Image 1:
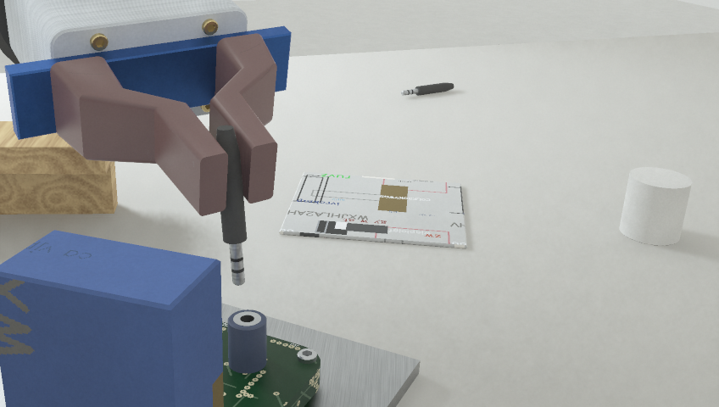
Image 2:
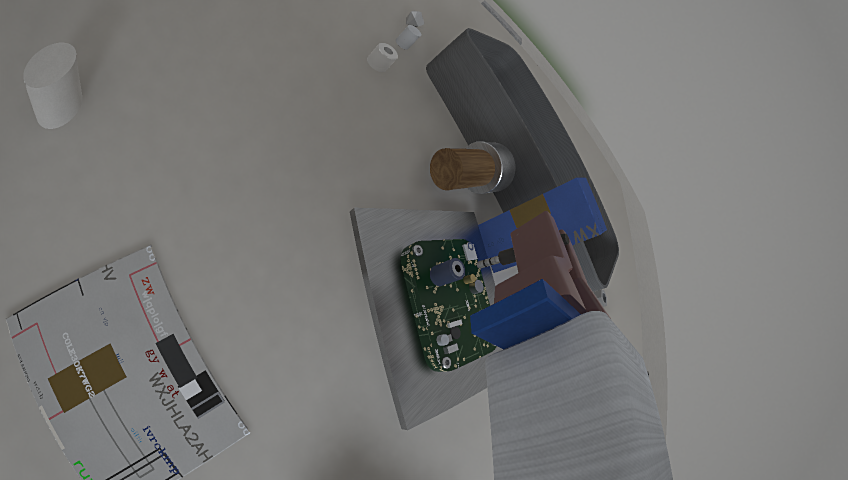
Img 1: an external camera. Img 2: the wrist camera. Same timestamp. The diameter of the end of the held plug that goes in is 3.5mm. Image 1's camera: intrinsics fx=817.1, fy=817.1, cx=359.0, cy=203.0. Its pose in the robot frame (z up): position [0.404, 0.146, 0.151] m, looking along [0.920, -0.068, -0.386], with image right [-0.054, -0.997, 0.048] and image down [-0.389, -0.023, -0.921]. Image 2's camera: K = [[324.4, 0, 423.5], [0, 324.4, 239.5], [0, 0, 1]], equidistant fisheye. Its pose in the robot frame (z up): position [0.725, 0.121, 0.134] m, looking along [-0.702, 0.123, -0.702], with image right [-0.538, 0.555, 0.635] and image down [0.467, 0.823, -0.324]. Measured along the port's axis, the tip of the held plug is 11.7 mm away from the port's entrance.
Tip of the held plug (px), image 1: x=239, y=283
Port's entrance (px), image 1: x=247, y=318
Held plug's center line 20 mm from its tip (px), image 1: x=233, y=219
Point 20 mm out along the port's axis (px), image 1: x=246, y=256
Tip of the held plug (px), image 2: x=478, y=265
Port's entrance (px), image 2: x=457, y=268
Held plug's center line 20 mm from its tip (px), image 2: x=513, y=254
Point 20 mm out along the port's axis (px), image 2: x=488, y=256
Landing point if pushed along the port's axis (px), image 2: x=460, y=271
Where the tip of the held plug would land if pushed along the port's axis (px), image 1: x=239, y=319
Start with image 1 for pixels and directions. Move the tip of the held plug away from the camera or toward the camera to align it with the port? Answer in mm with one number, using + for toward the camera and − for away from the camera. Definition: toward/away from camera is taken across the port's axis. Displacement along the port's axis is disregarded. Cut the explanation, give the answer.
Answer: -0.2
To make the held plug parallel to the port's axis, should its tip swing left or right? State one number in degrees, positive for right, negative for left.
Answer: -4
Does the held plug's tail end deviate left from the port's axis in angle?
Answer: Yes
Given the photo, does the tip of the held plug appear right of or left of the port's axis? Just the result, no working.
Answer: Left
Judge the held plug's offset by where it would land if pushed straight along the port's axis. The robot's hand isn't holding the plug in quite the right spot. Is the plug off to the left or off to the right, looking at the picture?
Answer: It's off to the left.
